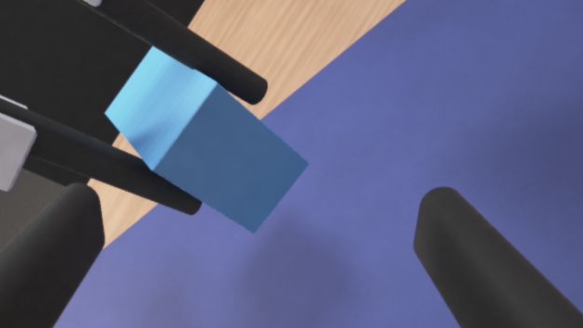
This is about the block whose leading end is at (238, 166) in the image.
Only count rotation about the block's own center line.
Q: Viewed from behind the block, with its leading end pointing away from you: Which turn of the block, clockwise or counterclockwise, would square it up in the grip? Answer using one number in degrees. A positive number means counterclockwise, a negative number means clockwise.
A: -9
